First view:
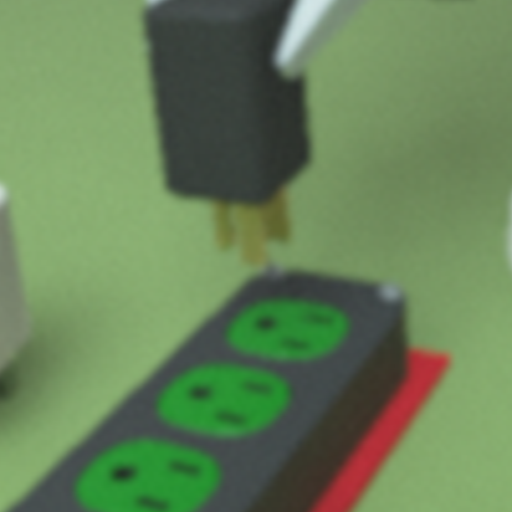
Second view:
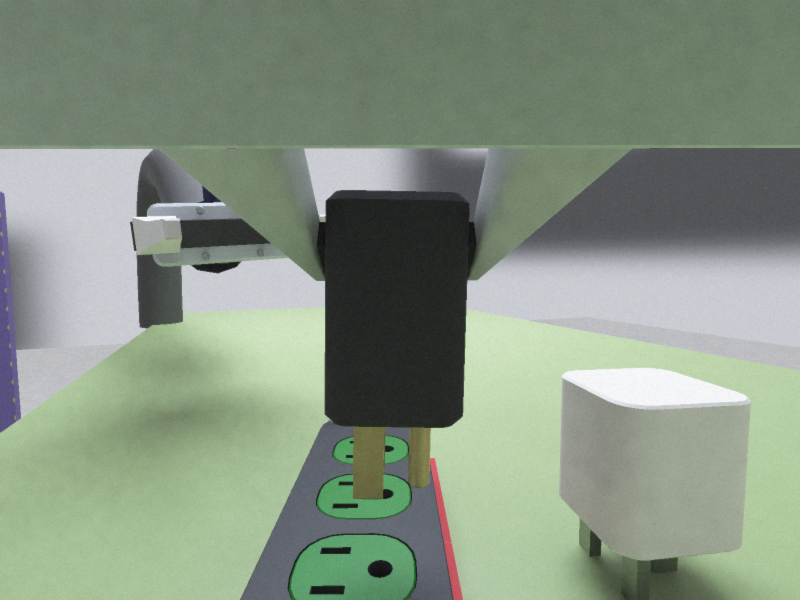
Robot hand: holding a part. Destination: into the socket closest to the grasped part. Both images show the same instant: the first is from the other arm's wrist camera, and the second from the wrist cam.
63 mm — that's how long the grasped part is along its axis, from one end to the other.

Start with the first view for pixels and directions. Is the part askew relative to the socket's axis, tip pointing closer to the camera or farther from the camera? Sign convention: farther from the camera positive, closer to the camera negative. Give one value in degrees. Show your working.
If it were straight, the part would be seen about 63° from end-on
It's seen about 64° from end-on
Its back end leans 64 - 63 = 1° farther from the camera, so its tip points closer to the camera
So: -1
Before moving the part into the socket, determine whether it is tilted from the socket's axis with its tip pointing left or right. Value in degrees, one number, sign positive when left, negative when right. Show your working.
Tip at (248, 249)
50 mm back along its center line: (225, 47)
If it were straight, that would be at (229, 47)
The difference has a component of 4.2 px left
At about 4.53 px/mm, that's 4.2 / 4.53 = 0.9 mm
Its back end leans asin(0.9 / 50) = 1° that way, so its tip points right
So: -1
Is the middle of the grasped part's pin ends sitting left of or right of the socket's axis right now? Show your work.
Tip at (248, 249), socket at (287, 328)
Gap along the axis ≈ 19.9 mm
Pushed straight in, it lands at (254, 322)
Its miss has a component of 32.6 px left
Scale that way ≈ 4.13 px/mm
Offset = 32.6 / 4.13 = 7.9 mm
So: left
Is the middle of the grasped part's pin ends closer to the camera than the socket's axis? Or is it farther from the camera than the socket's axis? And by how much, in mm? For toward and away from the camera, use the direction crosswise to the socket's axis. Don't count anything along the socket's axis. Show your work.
The first view: tip at (248, 249), socket at (287, 328)
The second view: tip at (392, 483), socket at (354, 568)
Let g be the gap along the axis, d the offset away from the first view's camera, and s the offset to the right in the first view
s ≈ -7.9 mm
In the first view it looks 19.1 mm out along the axis: 0.86 g + 0.51 d + 0.01 s = 19.1
In the second view it looks 15.7 mm out along the axis: 0.81 g - 0.55 d - 0.23 s = 15.7
Solving: g = 19.9 mm, d = 4.1 mm
So: farther, 4.1 mm
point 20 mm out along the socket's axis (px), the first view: (282, 254)
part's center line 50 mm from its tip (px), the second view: (396, 260)
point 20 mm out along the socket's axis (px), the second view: (353, 484)
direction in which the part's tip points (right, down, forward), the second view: [-0.02, 1.00, 0.08]
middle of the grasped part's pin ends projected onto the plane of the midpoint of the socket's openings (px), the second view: (393, 567)
